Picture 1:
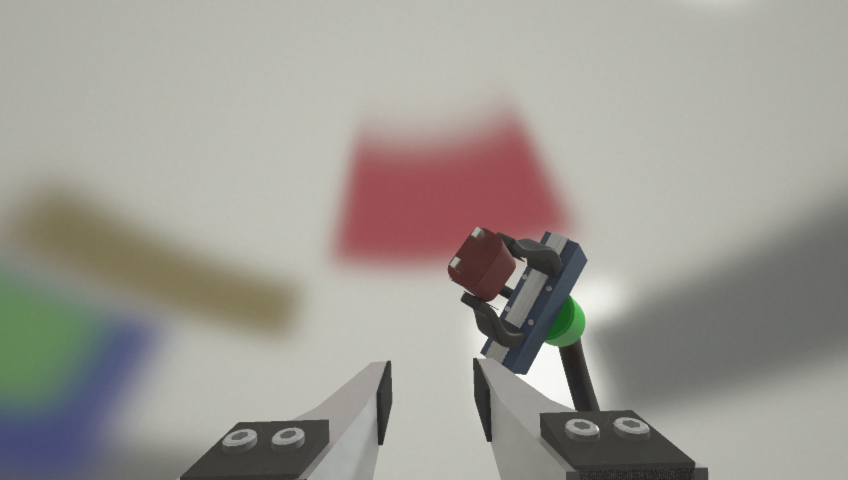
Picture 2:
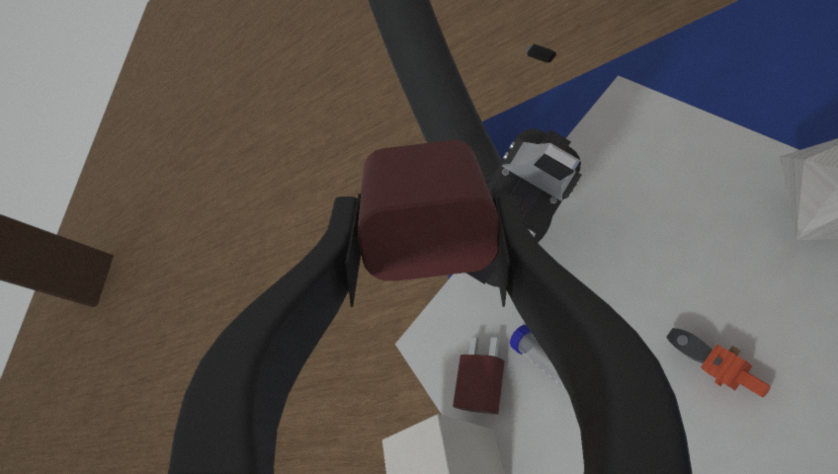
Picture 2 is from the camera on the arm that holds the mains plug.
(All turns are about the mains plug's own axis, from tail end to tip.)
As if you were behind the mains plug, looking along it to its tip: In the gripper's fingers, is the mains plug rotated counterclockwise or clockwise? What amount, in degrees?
5° counterclockwise
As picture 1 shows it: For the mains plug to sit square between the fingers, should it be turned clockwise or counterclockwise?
Counterclockwise
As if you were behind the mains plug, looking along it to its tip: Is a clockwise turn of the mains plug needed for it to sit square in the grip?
Yes
